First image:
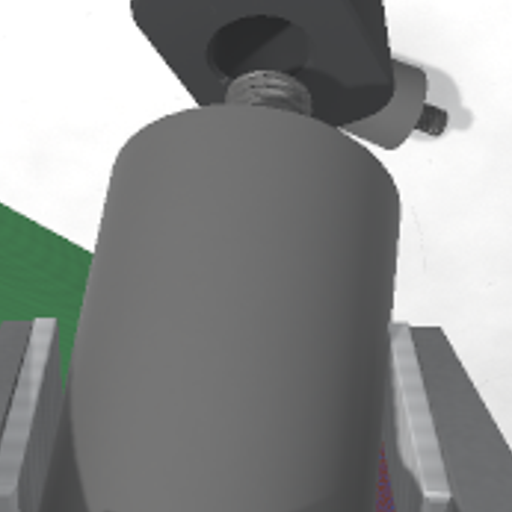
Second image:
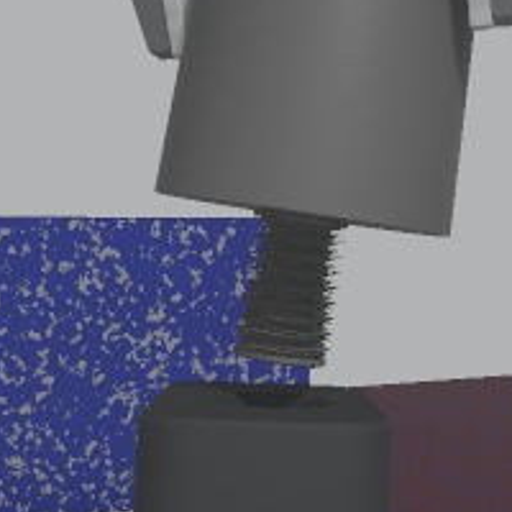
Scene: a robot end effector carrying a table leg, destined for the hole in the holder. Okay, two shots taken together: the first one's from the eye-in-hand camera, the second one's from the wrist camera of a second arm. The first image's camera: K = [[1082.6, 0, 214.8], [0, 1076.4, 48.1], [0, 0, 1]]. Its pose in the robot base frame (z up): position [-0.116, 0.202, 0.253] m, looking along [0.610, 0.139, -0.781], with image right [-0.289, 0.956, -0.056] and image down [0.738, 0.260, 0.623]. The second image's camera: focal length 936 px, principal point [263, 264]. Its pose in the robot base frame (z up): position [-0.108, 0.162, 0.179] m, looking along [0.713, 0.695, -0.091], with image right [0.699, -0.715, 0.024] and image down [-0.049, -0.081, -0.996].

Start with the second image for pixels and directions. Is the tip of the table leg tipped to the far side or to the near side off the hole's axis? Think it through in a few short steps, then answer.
If it were straight, the table leg would be seen about 86° from end-on
It's seen about 82° from end-on
Its tail end leans 86 - 82 = 4° to the near side, so its tip points to the far side
So: far side
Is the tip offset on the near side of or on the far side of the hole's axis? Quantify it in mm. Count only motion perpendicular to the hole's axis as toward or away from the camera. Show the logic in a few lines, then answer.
The second image: tip at [279, 358], hole at [272, 399]
The first image: tip at [269, 98], hole at [260, 54]
Let g be the gap along the axis, d the offset away from the second image's camera, and s the offset to the right in the second image
s ≈ 0.5 mm
In the second image it looks 4.2 mm out along the axis: 0.99 g + 0.12 d = 4.2
In the first image it looks 4.9 mm out along the axis: 0.71 g + 0.65 d + 0.29 s = 4.9
Solving: g = 3.9 mm, d = 3.1 mm
So: far side, 3.1 mm
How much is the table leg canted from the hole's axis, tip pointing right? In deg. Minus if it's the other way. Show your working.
Tip at [279, 358]
30 mm back along its center line: [324, 65]
If it were straight, that would be at [289, 65]
The difference has a component of 35.0 px right
At about 9.85 px/mm, that's 35.0 / 9.85 = 3.6 mm
Its tail end leans asin(3.6 / 30) = 7° that way, so its tip points left
So: -7
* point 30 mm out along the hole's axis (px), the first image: [265, 281]
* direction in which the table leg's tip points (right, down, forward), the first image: [0.14, -0.70, 0.70]
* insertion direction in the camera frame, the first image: [0.01, -0.70, 0.71]
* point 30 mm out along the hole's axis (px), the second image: [282, 95]
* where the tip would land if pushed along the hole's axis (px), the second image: [277, 395]
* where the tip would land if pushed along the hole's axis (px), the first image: [268, 74]
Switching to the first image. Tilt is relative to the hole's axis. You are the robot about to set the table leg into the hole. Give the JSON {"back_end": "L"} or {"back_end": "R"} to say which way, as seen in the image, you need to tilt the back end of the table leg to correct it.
{"back_end": "R"}
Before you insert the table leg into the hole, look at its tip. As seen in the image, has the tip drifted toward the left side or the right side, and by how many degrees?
The right side, 8 degrees
